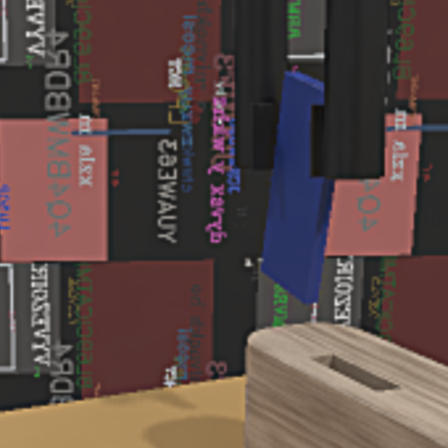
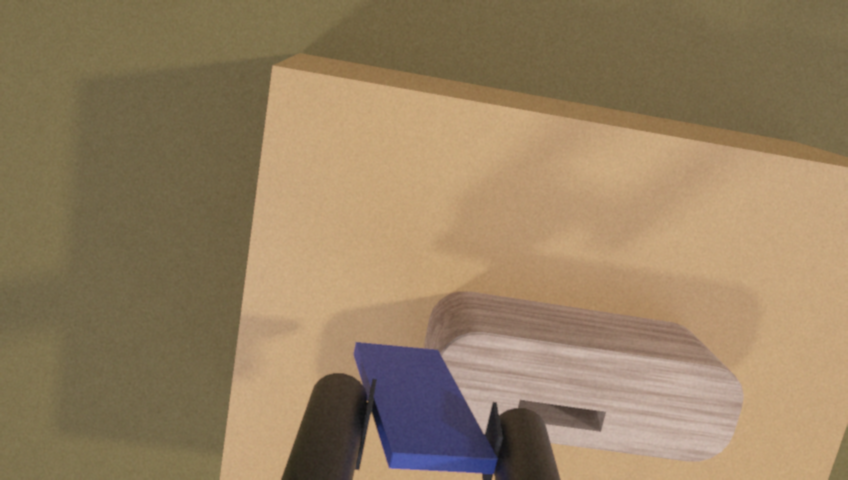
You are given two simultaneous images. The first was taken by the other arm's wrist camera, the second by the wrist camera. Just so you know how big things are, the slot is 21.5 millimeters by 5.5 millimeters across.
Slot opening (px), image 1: (353, 372)
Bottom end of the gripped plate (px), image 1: (288, 287)
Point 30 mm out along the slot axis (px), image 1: (364, 211)
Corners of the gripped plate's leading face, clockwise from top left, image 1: (260, 271), (272, 270), (317, 303), (304, 305)
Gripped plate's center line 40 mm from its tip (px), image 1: (312, 107)
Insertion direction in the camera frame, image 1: [0.01, 0.96, 0.29]
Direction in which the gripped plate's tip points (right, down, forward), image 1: [-0.04, 0.90, 0.44]
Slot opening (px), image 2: (560, 415)
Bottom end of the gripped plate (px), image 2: (396, 351)
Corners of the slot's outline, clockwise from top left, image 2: (519, 399), (606, 411), (601, 431), (514, 420)
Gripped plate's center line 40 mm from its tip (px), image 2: (437, 448)
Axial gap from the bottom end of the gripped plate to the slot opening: 5 mm
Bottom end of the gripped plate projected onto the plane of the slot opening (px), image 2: (395, 342)
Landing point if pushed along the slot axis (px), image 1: (287, 309)

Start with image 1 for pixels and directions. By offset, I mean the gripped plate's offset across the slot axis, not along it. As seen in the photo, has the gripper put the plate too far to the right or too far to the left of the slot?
It has put it too far to the left.

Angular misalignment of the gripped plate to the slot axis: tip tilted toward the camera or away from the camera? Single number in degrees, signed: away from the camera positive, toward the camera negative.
8

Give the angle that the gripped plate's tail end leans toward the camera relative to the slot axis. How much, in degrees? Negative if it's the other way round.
8

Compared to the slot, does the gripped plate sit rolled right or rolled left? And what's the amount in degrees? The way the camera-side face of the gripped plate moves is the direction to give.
Left, 1°

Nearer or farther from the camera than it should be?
farther

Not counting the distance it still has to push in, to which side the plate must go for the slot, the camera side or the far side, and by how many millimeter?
To the camera side, 42 mm.

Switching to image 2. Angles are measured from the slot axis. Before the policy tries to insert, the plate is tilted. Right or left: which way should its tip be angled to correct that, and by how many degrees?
Right, 8 degrees
